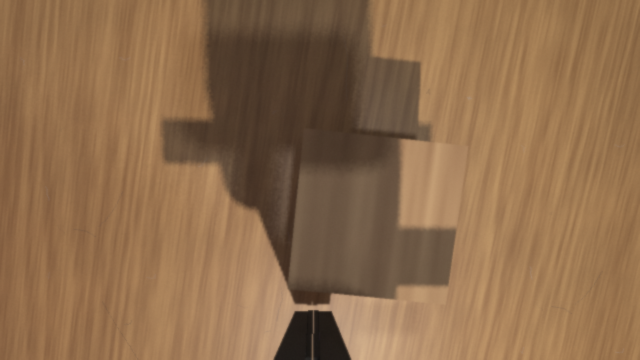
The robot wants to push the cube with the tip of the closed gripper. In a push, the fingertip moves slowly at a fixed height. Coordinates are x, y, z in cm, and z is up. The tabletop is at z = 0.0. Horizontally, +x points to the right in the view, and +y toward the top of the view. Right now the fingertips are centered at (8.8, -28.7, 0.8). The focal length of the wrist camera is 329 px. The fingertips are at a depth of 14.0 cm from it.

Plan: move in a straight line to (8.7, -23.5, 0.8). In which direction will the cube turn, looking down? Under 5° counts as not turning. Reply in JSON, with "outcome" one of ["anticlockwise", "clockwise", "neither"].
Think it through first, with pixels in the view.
The push goes from (313, 318) to (311, 196).
In the view, it goes mostly up.
The center of mass is at (364, 205). Projected to the push's height, it's at (359, 199).
The push's line passes left of the center of mass.
Pushing up, left of the center of mass, turns it clockwise.
Answer: {"outcome": "clockwise"}

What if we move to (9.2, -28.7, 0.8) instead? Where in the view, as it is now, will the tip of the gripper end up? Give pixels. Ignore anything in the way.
(323, 317)

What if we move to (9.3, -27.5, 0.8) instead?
(324, 290)
